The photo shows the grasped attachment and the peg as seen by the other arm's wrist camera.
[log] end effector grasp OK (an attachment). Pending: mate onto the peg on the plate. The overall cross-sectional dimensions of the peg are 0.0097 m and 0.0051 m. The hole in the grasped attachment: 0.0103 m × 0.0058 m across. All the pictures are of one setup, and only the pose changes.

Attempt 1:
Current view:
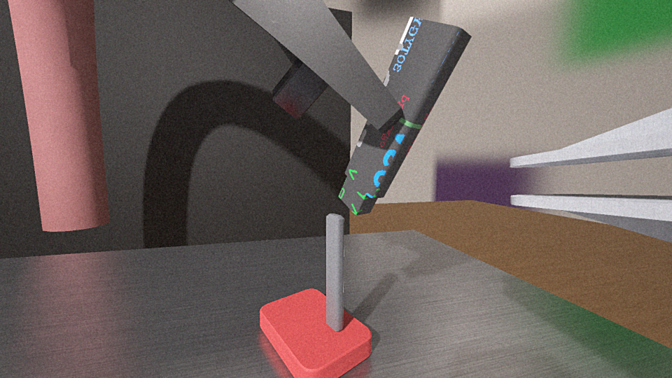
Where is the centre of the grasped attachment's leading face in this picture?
[353, 204]
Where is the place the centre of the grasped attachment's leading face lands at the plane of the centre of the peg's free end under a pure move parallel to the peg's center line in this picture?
[353, 215]

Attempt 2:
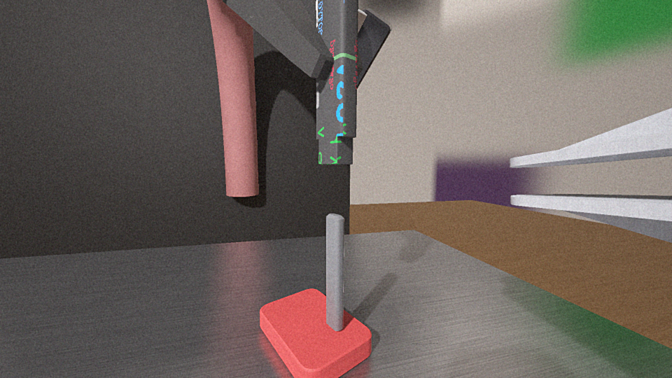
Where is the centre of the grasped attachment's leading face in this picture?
[335, 164]
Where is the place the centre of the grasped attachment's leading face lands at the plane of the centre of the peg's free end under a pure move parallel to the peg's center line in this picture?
[335, 214]
